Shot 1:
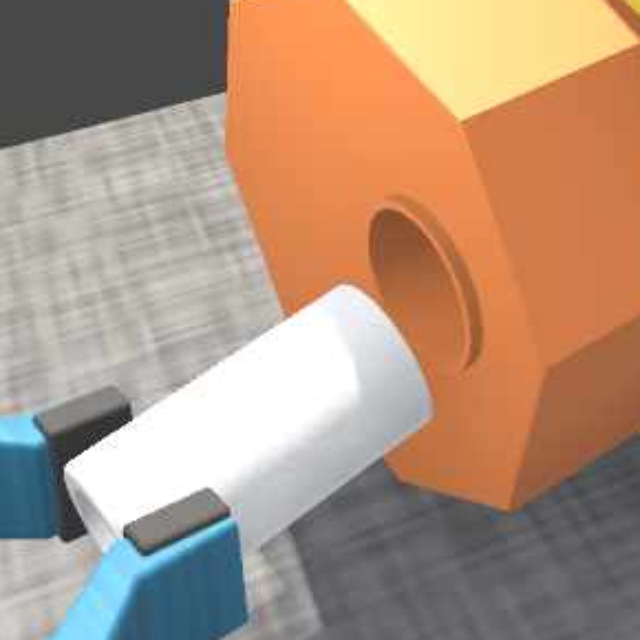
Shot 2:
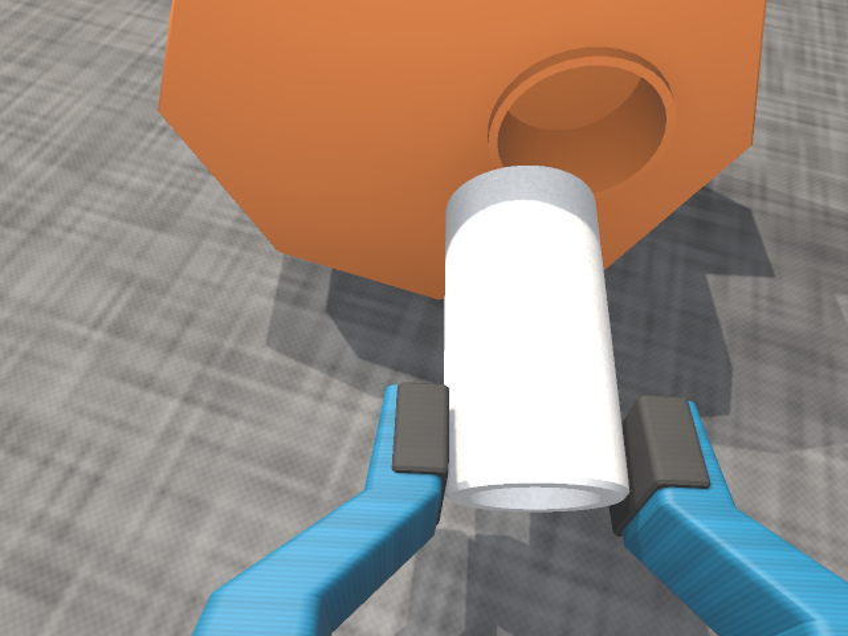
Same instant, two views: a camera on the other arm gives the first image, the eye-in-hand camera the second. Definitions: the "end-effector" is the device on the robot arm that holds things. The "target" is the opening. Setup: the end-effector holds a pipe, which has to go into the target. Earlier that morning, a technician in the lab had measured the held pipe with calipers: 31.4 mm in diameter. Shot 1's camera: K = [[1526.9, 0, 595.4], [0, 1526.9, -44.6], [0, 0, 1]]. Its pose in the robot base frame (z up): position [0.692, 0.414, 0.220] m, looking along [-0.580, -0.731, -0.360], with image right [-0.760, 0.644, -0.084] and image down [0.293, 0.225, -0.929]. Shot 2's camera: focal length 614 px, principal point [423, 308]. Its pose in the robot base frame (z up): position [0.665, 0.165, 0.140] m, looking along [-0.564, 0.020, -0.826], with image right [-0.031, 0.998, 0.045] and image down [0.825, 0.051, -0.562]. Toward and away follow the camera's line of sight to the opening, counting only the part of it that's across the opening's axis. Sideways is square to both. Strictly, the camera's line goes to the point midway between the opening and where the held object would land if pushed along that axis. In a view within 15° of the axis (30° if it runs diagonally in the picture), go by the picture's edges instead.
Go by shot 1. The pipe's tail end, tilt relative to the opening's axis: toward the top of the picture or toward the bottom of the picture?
down
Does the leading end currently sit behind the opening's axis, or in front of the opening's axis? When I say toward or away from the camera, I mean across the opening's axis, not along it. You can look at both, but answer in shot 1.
behind
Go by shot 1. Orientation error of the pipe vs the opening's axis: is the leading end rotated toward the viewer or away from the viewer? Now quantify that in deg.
toward, 4°
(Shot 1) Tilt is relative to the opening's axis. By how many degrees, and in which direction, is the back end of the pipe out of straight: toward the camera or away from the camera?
4°, away from the camera
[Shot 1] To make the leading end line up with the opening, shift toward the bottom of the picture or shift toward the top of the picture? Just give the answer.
up
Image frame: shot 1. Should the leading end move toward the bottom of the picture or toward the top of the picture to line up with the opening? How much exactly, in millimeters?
up, 8.3 mm
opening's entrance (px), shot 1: [414, 287]
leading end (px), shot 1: [382, 354]
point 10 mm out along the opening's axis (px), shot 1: [369, 310]
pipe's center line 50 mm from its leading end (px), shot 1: [154, 512]
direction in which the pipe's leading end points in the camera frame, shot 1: [0.73, -0.42, 0.53]
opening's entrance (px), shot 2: [579, 138]
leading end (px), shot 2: [519, 213]
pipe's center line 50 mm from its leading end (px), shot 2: [531, 446]
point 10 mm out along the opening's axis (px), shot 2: [585, 174]
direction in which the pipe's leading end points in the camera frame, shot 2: [0.03, -0.90, 0.44]
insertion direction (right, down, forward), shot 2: [0.03, -0.83, 0.56]
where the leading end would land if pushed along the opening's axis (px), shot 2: [518, 198]
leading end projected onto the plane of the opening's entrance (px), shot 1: [400, 344]
